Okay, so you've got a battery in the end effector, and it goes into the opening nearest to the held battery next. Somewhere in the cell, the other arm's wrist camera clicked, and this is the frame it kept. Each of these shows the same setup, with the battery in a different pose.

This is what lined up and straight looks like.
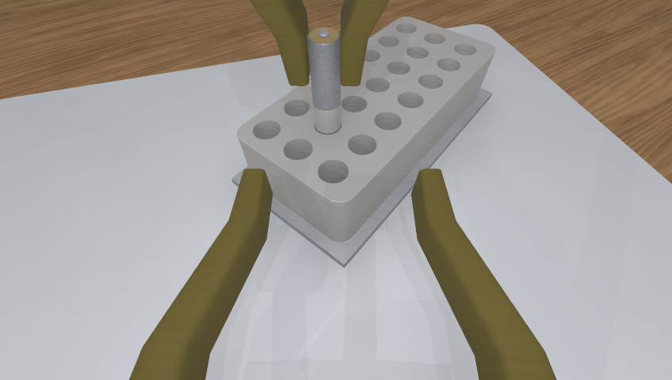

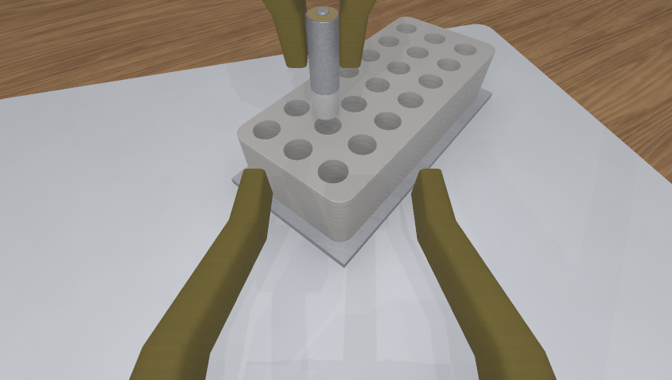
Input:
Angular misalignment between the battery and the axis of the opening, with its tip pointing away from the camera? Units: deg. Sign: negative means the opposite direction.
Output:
0
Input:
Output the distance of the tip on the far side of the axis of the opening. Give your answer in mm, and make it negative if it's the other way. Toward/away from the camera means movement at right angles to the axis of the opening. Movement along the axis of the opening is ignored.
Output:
+1.4

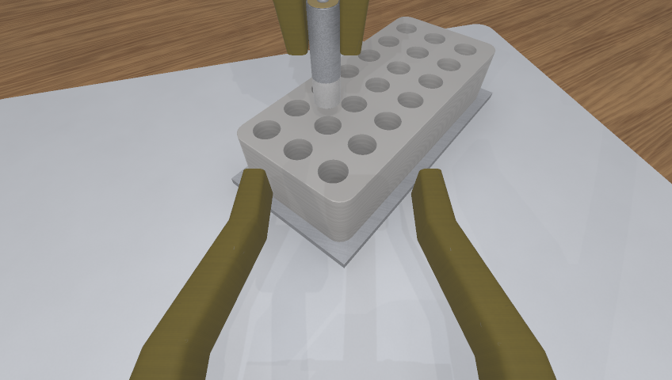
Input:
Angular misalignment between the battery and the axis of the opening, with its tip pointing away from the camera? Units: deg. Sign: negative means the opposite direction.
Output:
0
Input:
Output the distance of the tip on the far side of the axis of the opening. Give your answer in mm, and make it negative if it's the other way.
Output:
+7.0

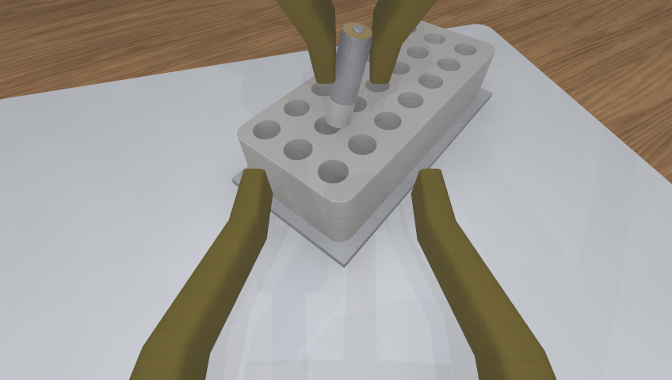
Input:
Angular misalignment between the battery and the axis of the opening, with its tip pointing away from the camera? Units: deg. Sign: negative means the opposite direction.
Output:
+1
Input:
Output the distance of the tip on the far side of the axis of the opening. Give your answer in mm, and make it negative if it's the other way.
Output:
+2.8
